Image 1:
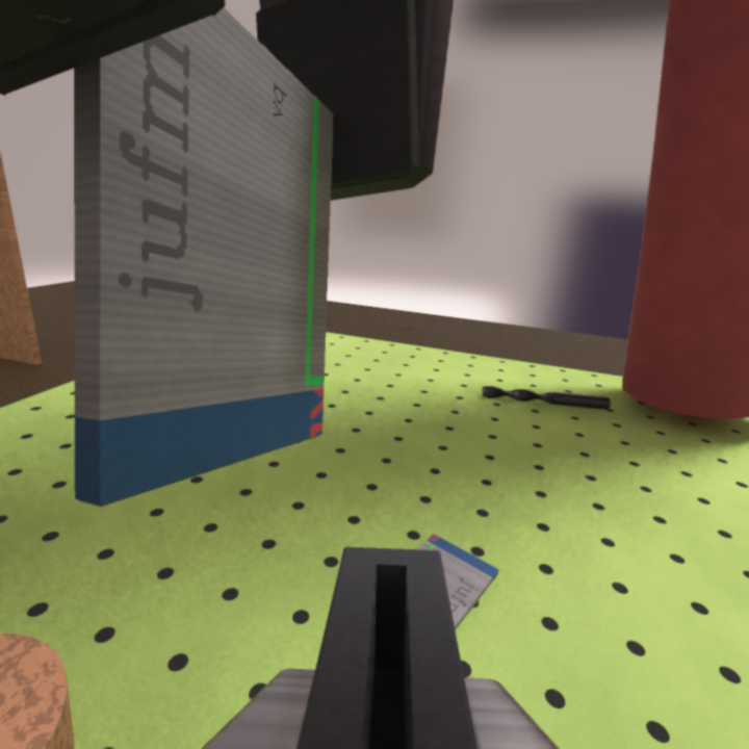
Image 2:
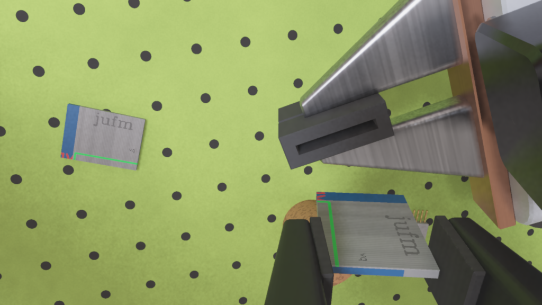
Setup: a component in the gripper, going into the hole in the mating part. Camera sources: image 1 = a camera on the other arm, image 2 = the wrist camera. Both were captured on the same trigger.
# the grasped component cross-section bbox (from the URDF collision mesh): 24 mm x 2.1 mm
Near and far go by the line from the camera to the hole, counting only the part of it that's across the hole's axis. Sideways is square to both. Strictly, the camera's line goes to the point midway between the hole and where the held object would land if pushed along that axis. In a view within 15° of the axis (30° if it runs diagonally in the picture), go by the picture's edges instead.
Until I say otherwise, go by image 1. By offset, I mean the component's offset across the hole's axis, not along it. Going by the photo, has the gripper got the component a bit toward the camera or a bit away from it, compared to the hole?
A bit away from the camera, 2 mm.
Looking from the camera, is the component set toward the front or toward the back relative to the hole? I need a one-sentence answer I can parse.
It is set toward the back.
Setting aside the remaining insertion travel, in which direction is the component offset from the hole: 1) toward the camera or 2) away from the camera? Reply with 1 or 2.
2
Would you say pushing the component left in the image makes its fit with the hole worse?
Yes
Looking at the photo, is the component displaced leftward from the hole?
Yes
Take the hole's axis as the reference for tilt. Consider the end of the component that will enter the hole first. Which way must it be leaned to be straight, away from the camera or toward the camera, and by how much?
Away from the camera, 2°
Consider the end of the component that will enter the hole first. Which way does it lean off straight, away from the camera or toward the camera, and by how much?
Toward the camera, 2°
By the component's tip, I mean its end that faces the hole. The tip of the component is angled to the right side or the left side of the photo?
It is angled to the left side.
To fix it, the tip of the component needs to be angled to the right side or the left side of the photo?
It needs to be angled to the right side.
